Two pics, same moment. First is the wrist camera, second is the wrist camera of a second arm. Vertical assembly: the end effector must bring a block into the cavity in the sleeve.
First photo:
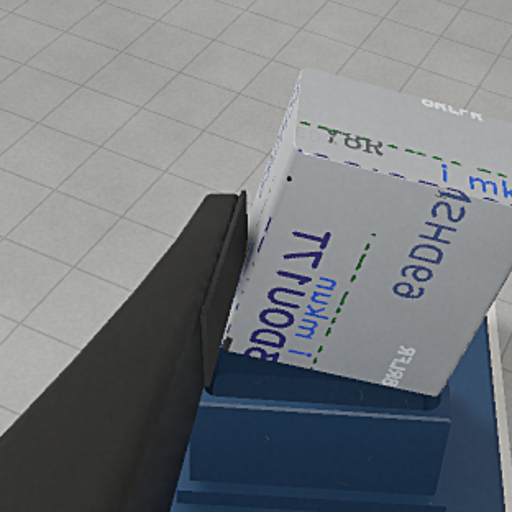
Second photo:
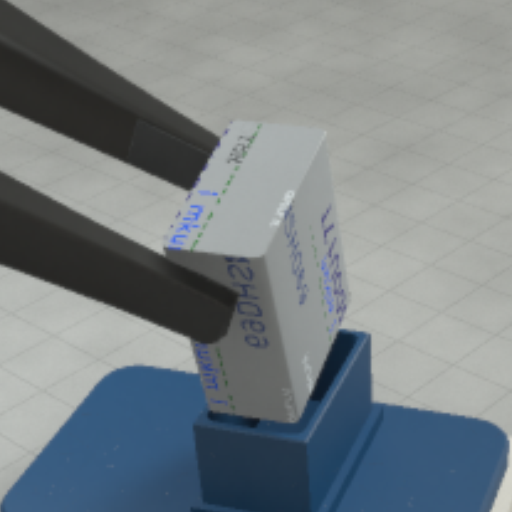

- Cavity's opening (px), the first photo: (324,353)
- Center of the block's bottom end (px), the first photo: (334,327)
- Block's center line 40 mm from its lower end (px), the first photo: (415,151)
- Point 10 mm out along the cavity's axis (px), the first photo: (329,312)
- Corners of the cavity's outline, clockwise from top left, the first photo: (216,298), (436,314), (441,411), (201,395)
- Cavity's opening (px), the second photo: (285,375)
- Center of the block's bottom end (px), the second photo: (281,351)
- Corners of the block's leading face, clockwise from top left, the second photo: (267,285), (352,296), (297,424), (206,410)
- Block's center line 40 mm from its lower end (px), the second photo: (248,196)
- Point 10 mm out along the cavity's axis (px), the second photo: (282,334)
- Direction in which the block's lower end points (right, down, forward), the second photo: [0.10, 0.63, 0.77]
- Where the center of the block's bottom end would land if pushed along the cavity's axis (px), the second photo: (283,378)
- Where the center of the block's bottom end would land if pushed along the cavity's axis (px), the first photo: (331,353)

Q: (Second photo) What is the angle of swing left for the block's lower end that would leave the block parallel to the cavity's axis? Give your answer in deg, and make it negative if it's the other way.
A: +6

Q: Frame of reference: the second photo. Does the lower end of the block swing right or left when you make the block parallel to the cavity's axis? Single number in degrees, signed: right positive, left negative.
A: -6
